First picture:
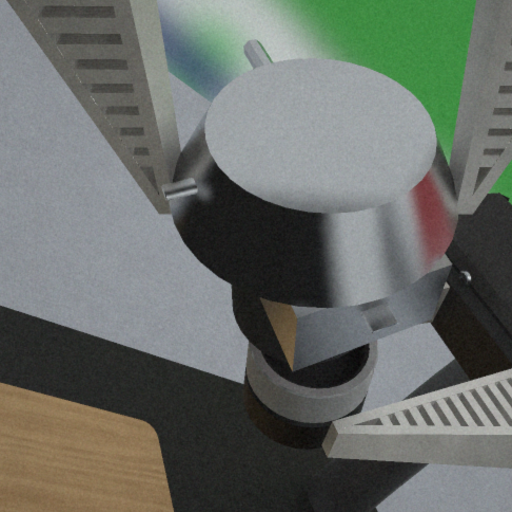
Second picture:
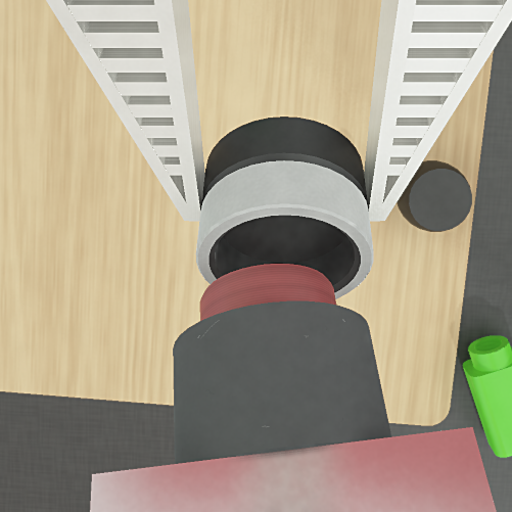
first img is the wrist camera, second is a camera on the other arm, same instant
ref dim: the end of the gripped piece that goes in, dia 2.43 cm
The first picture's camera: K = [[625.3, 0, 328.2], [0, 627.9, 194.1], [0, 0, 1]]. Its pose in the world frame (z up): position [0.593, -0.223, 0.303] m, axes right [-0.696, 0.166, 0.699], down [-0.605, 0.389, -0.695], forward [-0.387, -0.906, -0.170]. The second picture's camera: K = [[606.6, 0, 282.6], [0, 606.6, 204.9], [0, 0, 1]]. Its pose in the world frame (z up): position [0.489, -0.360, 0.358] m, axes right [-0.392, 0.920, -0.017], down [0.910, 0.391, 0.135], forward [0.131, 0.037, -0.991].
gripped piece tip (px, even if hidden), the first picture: (302, 319)
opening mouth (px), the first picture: (314, 340)
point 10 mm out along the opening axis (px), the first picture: (320, 313)
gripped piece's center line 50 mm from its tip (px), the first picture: (317, 176)
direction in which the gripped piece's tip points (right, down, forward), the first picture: [-0.09, 0.68, 0.73]
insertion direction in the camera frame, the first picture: [-0.15, 0.78, 0.61]
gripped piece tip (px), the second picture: (266, 294)
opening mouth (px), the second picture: (284, 263)
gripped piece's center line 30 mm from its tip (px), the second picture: (286, 471)
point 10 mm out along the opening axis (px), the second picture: (284, 311)
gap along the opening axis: 4.9 mm
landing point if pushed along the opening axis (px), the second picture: (267, 271)
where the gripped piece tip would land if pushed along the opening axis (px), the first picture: (300, 332)
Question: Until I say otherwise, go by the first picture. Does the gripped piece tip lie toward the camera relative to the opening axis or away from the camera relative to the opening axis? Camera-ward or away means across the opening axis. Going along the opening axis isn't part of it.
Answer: away
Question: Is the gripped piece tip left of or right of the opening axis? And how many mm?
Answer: left, 3.9 mm
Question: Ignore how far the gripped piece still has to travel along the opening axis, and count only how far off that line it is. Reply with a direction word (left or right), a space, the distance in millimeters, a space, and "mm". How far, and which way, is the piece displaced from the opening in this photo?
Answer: left 3.9 mm
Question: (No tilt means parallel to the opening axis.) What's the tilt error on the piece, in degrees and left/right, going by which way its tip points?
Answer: 2.5° right
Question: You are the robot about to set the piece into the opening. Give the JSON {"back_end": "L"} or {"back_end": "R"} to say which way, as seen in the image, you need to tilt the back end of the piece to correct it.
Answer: {"back_end": "R"}
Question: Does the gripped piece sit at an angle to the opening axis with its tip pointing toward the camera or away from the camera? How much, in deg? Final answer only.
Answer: away, 9.4°
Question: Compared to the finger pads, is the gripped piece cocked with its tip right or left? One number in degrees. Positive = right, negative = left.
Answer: -3.9
